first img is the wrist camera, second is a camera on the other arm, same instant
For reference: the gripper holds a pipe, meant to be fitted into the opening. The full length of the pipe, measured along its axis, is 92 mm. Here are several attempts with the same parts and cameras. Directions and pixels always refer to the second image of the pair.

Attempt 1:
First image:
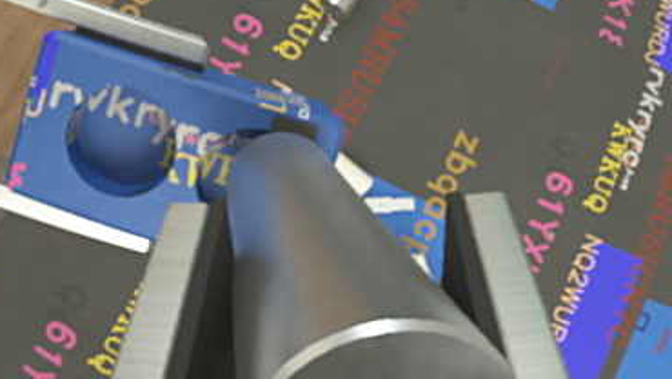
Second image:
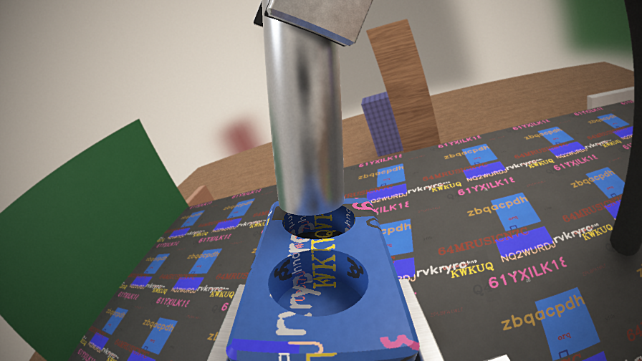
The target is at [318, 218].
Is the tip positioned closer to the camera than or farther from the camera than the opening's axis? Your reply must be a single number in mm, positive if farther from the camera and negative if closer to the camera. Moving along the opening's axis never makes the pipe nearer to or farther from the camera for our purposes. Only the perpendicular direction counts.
5

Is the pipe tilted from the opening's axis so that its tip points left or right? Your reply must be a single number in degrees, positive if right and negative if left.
0.5
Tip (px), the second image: [311, 200]
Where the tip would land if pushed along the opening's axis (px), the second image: [312, 211]

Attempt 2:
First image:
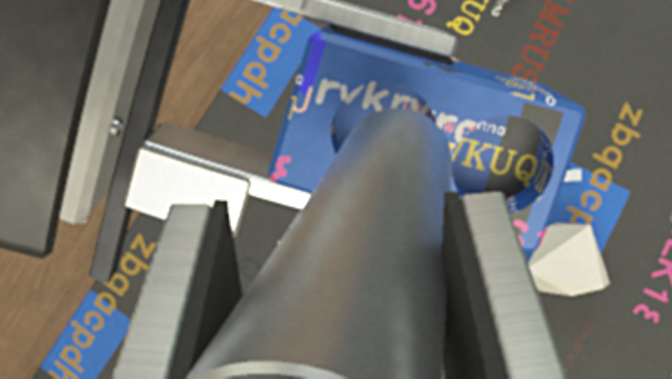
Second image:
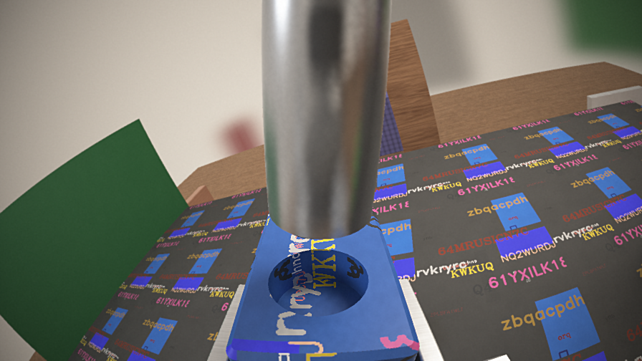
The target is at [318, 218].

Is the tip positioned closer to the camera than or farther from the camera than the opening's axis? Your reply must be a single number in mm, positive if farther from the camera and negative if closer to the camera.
-25

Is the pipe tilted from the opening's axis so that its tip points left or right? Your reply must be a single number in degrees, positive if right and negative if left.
-3.9
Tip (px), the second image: [320, 206]
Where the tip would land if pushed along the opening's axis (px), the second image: [323, 269]

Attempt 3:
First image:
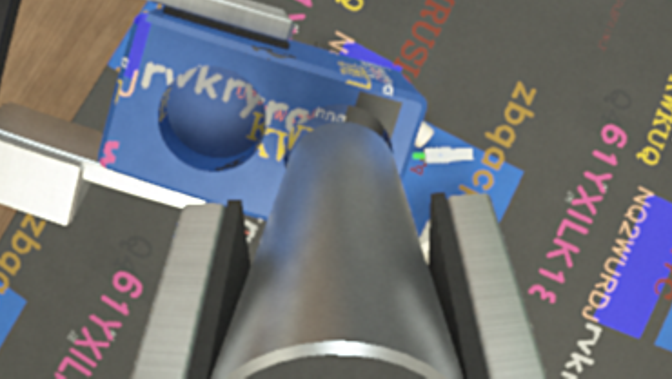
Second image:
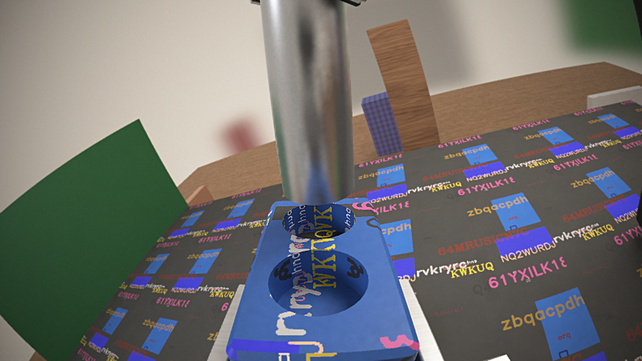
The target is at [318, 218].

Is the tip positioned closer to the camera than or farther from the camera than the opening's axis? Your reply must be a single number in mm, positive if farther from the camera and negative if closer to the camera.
0

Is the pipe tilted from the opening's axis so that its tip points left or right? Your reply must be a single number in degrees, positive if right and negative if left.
1.8
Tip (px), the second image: [318, 186]
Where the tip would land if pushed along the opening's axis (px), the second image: [320, 218]

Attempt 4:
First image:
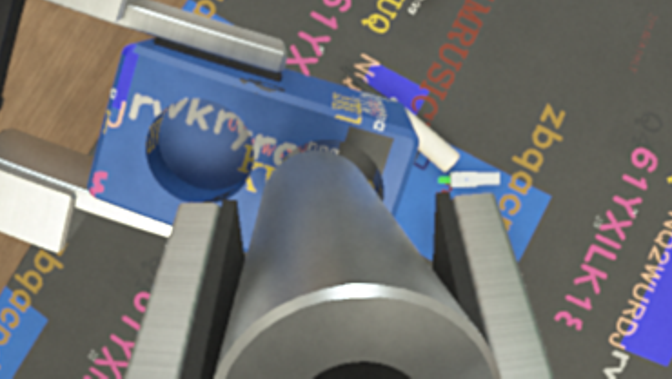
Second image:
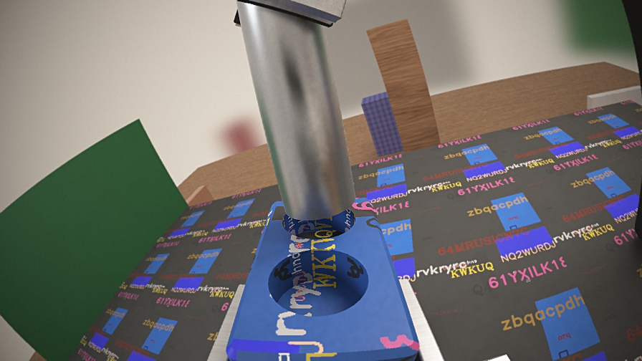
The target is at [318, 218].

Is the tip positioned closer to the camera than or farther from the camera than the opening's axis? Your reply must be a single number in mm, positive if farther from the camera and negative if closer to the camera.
-2

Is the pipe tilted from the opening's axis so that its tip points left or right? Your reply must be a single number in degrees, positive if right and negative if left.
8.5
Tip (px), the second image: [320, 202]
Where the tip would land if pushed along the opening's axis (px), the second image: [320, 221]
